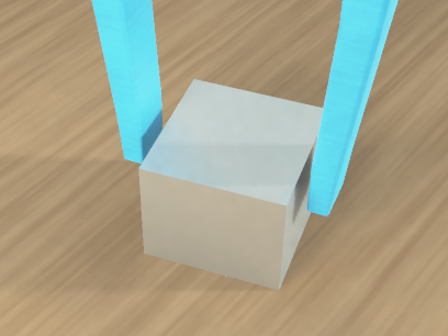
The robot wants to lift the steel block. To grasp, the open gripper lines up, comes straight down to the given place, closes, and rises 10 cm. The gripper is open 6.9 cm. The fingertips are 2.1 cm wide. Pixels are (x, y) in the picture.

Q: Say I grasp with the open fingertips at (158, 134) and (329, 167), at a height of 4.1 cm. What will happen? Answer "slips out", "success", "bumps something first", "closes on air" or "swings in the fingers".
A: success
